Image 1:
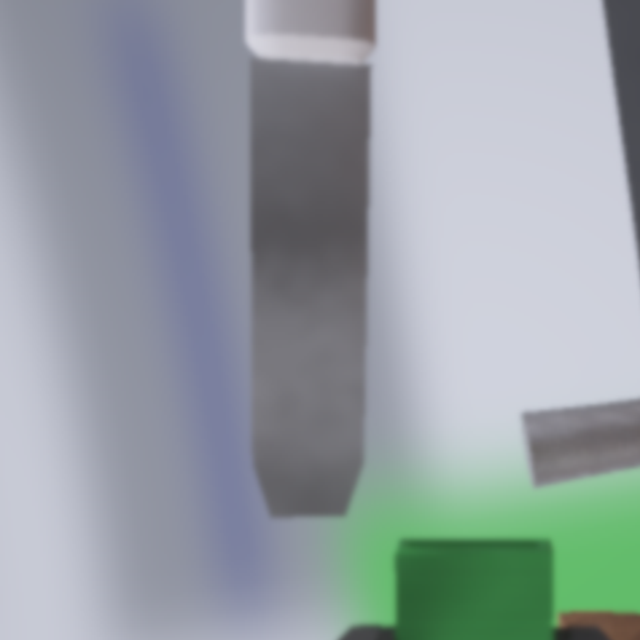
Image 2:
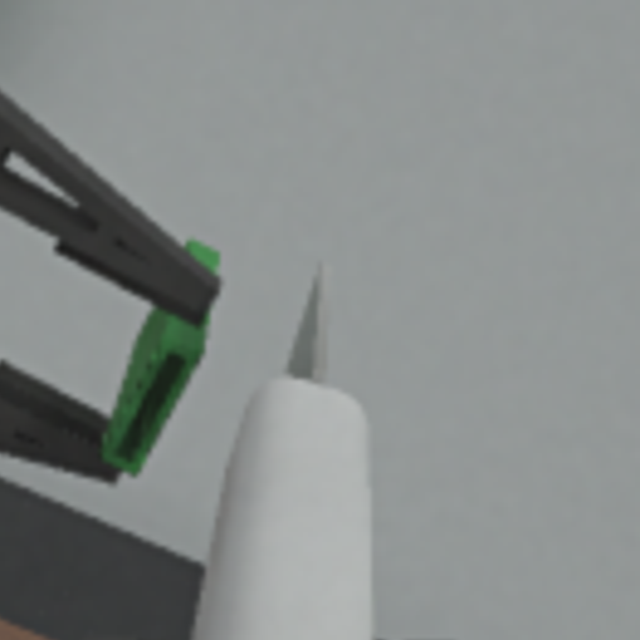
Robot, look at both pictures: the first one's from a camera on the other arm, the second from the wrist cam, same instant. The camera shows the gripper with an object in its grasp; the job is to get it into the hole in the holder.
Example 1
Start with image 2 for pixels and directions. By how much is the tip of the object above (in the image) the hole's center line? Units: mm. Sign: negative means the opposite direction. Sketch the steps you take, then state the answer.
Leading end at (309, 303), hole at (150, 407)
Gap along the axis ≈ 0.4 mm
Pushed straight in, it lands at (309, 302)
Its miss has a component of 105.6 px toward the top of the picture
Scale that way ≈ 7.06 px/mm
Offset = 105.6 / 7.06 = 15.0 mm
Final answer: 15.0

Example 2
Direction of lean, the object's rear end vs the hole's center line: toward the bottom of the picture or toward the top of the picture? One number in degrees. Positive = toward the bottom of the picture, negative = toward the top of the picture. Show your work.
Leading end at (309, 303)
50 mm back along its center line: (299, 416)
If it were straight, that would be at (316, 403)
The difference has a component of 14.2 px toward the bottom of the picture
At about 8.72 px/mm, that's 14.2 / 8.72 = 1.6 mm
Its rear end leans asin(1.6 / 50) = 2° that way, so its leading end points toward the top of the picture
Final answer: 2

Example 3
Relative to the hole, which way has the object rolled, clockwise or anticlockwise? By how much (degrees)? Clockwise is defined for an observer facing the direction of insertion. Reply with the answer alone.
Anticlockwise, 11°
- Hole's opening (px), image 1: (474, 544)
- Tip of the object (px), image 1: (308, 516)
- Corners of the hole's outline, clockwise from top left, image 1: (408, 540), (539, 540), (540, 547), (407, 547)
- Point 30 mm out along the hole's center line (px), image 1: (473, 312)
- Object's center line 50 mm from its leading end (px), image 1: (310, 152)
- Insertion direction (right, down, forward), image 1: [0.01, 0.98, 0.21]
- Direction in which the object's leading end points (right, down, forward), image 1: [-0.04, 0.97, 0.23]
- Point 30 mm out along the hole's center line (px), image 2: (133, 474)
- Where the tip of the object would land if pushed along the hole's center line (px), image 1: (308, 519)

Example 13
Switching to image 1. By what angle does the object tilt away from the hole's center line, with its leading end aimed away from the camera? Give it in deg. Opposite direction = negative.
1

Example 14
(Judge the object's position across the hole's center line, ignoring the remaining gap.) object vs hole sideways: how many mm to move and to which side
22.4 mm, right

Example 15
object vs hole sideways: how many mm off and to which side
22.4 mm, left
